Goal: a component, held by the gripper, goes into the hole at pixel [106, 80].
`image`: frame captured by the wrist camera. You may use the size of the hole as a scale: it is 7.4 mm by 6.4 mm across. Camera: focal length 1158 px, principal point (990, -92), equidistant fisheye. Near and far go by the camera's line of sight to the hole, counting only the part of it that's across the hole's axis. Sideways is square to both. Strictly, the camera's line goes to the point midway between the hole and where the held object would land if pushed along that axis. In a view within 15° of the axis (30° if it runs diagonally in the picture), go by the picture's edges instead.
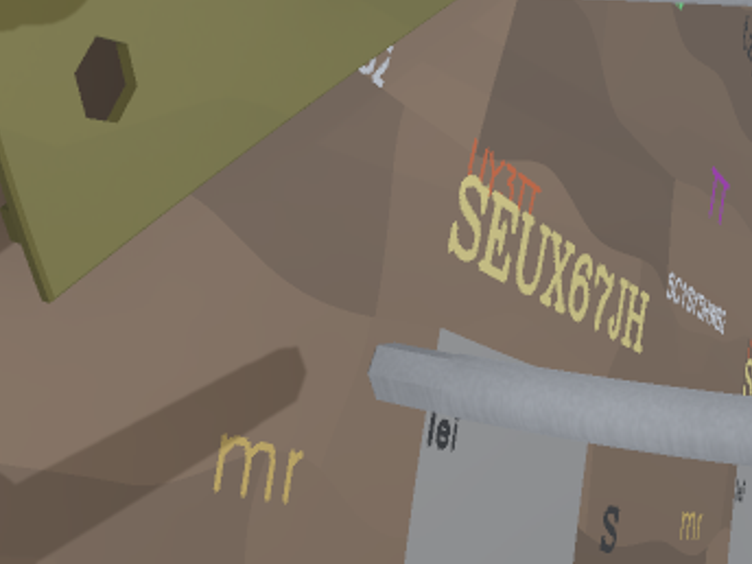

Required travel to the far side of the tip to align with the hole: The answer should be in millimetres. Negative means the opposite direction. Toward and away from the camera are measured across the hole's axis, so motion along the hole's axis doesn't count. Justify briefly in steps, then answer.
Tip at (382, 370), hole at (106, 80)
Gap along the axis ≈ 0.1 mm
Pushed straight in, it lands at (381, 369)
Its miss has a component of 309.5 px to the far side
Scale that way ≈ 6.41 px/mm
Offset = 309.5 / 6.41 = 48.3 mm
So: -48.3

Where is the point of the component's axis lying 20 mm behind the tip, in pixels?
(539, 400)

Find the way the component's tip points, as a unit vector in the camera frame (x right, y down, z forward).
[-1.00, -0.02, 0.08]

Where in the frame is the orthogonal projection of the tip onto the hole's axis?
(107, 80)

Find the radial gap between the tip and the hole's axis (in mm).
52.6 mm
